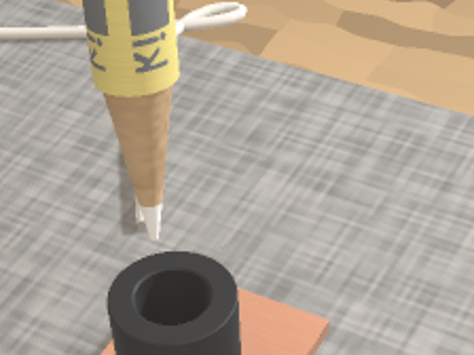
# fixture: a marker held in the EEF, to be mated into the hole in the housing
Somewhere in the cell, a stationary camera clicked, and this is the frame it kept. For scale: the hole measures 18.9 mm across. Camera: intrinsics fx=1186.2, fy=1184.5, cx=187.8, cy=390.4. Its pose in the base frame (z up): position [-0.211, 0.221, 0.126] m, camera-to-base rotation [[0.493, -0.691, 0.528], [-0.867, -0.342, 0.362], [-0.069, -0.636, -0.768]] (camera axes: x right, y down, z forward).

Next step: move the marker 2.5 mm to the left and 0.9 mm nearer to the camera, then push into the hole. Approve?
Not yet. That move goes the wrong way. Tilt the marker's upper end 11° nearer to the camera, pivoting on its leading end. Shift the marker 2.5 mm to the right and 0.9 mm nearer to the camera. Then slide it straight in.

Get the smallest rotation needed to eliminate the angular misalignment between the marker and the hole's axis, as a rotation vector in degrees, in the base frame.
[6, -9, 0]

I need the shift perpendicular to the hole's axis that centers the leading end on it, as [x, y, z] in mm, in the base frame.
[0.8, -2.6, 0.0]

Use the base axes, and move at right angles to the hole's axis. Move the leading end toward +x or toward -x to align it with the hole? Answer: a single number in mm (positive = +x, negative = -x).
0.8

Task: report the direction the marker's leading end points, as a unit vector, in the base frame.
[-0.16, -0.10, -0.98]

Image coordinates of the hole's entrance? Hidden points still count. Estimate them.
(172, 295)

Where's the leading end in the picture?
(154, 238)

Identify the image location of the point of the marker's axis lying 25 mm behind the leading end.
(143, 141)

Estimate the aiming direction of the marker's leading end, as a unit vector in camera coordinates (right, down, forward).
[0.08, 0.77, 0.63]

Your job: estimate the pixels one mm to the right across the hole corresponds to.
4.1

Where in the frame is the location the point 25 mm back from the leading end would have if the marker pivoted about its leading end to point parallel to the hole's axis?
(144, 153)

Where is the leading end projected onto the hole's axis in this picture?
(165, 239)

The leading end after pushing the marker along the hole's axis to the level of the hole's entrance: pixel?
(161, 294)
